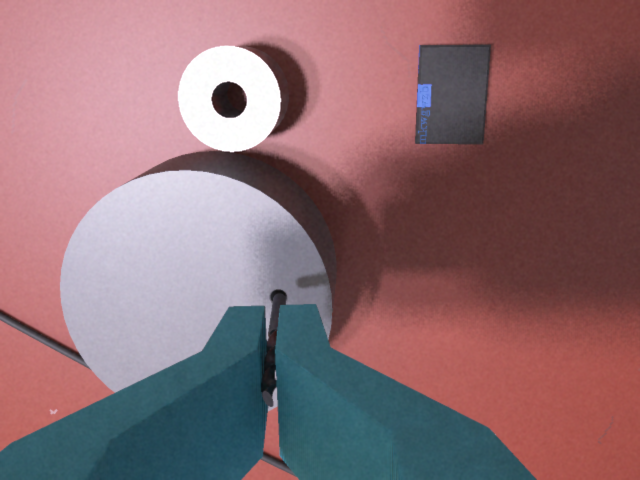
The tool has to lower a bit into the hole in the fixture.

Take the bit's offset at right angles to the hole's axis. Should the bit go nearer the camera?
No

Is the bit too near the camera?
Yes

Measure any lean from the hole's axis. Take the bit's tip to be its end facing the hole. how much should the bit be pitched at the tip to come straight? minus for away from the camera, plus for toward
+5°

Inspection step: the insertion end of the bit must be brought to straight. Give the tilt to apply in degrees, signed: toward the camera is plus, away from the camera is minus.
5°

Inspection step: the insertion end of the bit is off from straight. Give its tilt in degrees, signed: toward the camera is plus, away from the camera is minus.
-5°

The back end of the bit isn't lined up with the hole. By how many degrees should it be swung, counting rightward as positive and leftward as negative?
-4°

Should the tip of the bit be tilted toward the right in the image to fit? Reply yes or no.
yes
